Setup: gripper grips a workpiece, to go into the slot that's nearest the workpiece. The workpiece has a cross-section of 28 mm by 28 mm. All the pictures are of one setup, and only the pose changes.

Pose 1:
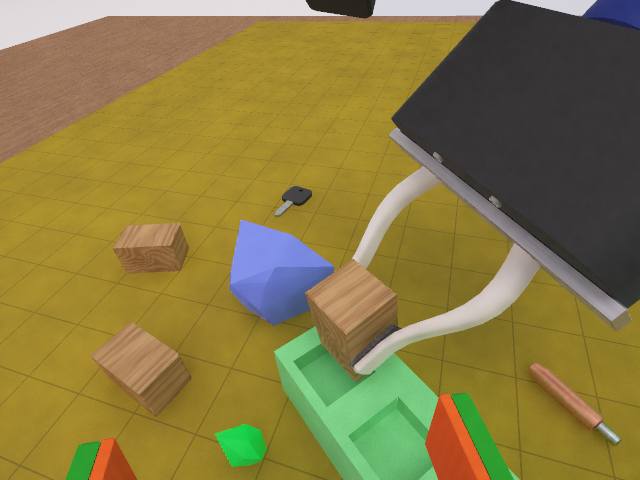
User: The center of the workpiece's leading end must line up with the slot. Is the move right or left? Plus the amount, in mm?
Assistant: Left, 13 mm

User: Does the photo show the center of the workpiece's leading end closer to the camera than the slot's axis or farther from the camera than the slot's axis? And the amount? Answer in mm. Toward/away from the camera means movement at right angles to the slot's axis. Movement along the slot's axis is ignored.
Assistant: Farther, 8 mm

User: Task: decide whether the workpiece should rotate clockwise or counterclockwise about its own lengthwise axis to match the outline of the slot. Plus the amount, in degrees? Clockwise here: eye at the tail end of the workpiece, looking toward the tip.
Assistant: Clockwise, 2°

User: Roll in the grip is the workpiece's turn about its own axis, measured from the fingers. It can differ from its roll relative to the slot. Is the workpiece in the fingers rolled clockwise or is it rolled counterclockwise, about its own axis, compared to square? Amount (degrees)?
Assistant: Counterclockwise, 15°

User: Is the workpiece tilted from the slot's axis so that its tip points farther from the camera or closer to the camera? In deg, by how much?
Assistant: Farther, 4°

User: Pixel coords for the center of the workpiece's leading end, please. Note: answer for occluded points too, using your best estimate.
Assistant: (359, 346)

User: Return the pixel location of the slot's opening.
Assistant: (333, 366)

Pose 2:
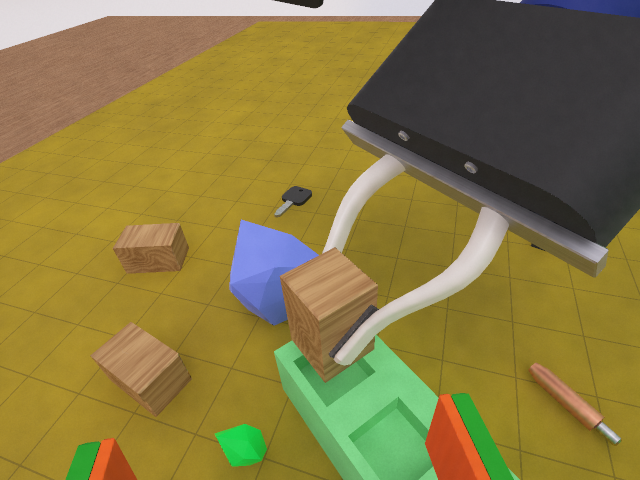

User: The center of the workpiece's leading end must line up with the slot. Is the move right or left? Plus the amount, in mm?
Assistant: 0 mm

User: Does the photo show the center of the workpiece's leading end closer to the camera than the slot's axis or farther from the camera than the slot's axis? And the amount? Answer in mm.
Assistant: 0 mm

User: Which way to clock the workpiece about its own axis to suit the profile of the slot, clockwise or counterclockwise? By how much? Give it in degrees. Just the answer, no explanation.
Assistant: 0°

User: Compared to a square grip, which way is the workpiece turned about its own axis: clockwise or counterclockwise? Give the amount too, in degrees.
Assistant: 0°

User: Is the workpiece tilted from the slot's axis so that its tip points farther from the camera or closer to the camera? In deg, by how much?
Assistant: 0°

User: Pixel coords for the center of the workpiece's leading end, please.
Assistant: (332, 345)

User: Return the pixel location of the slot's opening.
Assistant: (333, 366)

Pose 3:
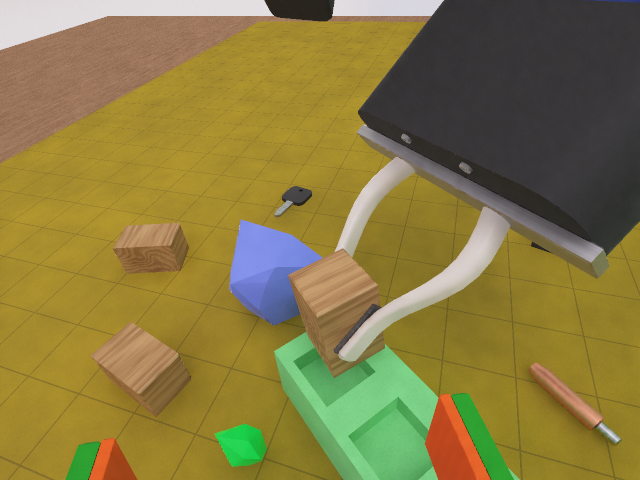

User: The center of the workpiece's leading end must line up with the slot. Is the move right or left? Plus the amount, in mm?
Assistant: Left, 6 mm

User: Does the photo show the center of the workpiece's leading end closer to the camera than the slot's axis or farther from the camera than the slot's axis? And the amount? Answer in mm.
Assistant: Farther, 5 mm

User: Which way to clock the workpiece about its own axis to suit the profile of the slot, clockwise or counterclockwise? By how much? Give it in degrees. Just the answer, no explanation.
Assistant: Counterclockwise, 7°

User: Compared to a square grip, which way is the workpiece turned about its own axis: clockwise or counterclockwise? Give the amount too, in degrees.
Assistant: 0°

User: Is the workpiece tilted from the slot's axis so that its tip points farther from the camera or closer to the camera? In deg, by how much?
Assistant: Closer, 1°

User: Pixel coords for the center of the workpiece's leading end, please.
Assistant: (345, 342)

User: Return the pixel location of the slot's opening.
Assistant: (333, 366)
